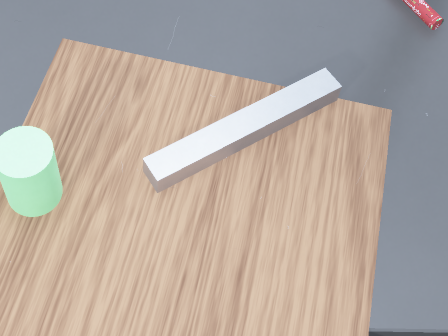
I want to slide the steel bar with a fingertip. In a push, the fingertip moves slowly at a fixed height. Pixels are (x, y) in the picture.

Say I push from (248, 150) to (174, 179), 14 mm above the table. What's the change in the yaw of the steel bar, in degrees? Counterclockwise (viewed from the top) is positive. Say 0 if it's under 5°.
0
